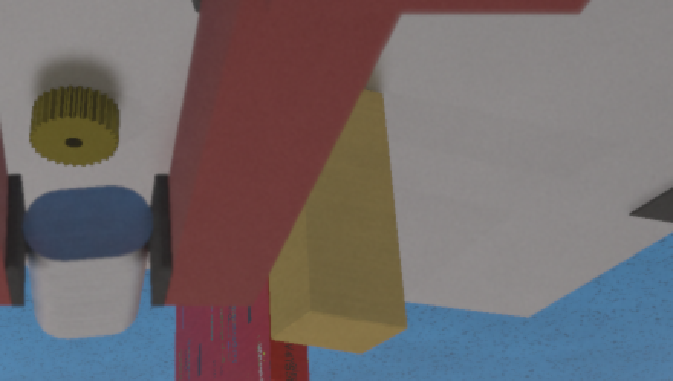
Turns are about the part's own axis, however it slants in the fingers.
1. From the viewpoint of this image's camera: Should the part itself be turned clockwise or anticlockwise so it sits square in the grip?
Clockwise
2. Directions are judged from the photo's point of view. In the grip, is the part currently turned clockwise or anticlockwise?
Anticlockwise
